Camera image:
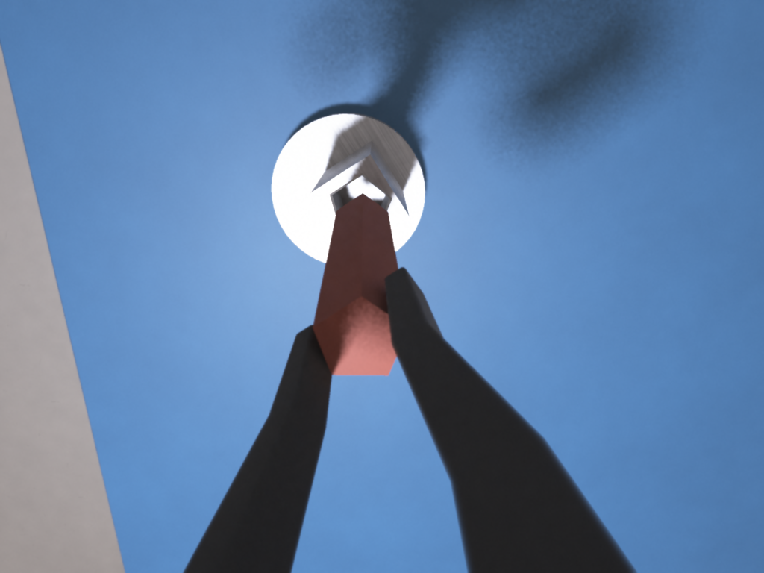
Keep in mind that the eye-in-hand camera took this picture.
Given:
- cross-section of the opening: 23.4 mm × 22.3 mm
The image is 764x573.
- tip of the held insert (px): (362, 219)
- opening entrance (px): (360, 206)
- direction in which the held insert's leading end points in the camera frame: [-0.03, -0.41, 0.91]
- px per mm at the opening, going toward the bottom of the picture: 2.4
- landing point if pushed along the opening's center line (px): (363, 211)

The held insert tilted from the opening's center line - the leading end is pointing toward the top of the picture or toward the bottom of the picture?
up

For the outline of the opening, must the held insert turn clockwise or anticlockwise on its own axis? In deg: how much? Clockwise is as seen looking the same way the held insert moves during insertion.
clockwise, 2 degrees

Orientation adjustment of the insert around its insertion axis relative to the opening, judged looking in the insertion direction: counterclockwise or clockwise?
clockwise

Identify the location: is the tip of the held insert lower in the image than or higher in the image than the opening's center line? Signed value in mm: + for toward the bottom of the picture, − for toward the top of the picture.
2.1

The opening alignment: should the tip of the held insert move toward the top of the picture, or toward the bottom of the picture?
up

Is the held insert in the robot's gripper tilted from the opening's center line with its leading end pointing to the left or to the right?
left

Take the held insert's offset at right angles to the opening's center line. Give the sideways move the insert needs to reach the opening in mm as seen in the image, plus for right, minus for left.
-1.2 mm

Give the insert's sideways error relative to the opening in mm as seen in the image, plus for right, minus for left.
+1.2 mm
